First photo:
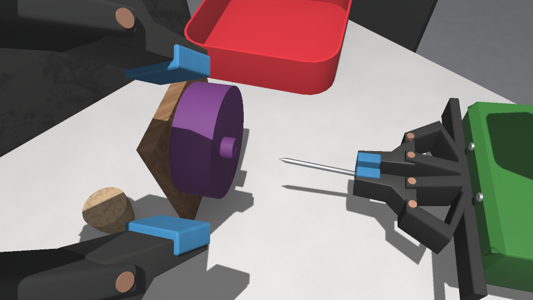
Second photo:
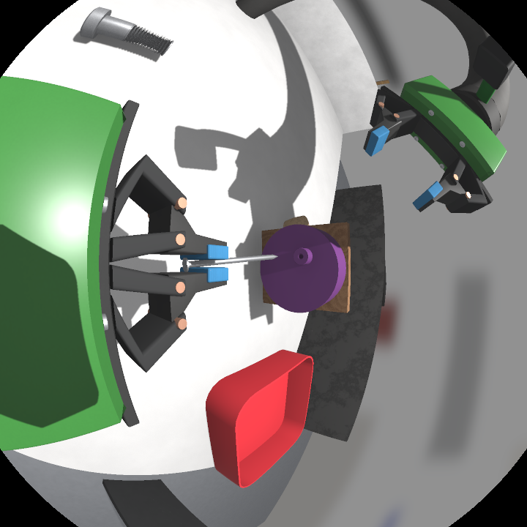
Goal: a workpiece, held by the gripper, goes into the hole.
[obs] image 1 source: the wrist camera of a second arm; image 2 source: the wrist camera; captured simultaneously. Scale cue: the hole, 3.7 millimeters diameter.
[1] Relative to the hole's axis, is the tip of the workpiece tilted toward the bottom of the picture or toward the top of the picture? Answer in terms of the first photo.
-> Up
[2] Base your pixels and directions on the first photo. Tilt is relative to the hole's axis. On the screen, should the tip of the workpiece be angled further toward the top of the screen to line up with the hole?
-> No
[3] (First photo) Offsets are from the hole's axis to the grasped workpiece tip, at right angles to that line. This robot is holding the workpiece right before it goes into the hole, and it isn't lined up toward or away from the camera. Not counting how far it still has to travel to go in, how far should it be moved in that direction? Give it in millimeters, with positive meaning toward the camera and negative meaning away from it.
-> +3.0 mm
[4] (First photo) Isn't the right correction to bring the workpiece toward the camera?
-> Yes
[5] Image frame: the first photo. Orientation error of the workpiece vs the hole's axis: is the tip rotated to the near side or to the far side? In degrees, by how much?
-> Near side, 10 degrees
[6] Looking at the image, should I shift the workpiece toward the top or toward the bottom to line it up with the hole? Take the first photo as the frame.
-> Shift it toward the top of the image.
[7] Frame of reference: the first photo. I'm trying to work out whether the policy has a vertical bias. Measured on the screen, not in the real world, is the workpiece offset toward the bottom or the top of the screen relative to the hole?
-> Bottom
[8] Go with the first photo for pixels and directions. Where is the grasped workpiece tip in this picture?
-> [278, 158]
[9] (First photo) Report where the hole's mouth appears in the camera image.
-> [235, 149]
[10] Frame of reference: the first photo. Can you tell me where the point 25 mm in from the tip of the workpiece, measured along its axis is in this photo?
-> [316, 166]
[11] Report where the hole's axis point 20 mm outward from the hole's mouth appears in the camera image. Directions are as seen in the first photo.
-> [265, 153]
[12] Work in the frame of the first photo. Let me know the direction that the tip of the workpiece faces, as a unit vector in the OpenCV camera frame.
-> [-0.98, -0.19, -0.04]
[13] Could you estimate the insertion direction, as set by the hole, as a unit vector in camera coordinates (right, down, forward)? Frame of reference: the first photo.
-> [-0.98, -0.14, 0.14]
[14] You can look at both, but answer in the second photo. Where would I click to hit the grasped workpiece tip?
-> [277, 256]
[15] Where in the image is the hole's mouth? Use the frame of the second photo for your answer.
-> [300, 256]
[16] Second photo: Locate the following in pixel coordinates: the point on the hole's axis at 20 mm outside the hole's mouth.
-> [288, 256]
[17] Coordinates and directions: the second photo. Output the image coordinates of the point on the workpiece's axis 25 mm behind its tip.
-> [250, 258]
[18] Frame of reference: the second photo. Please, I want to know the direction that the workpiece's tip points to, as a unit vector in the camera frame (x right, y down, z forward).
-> [0.74, -0.08, 0.67]
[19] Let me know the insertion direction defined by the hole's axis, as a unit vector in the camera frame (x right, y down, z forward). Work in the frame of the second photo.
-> [0.61, -0.03, 0.79]
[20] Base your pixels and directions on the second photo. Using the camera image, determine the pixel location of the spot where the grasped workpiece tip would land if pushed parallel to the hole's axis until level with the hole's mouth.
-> [296, 256]
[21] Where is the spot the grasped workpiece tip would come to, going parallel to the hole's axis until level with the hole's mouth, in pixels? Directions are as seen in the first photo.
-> [235, 152]
